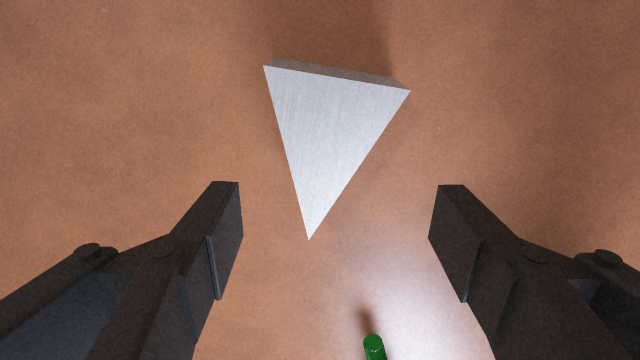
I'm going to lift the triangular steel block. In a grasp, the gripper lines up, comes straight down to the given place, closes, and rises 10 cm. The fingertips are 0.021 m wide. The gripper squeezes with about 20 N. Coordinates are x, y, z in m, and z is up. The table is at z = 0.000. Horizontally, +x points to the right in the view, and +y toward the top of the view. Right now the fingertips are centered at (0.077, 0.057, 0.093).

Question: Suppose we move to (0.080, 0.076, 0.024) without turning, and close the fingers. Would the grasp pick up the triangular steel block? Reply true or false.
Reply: false

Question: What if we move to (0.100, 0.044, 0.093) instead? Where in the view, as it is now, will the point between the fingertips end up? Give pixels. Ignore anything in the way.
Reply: (400, 241)

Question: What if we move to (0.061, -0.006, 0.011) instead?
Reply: (303, 227)

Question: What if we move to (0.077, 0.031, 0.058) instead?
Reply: (331, 219)

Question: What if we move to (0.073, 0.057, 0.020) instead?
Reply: (322, 139)
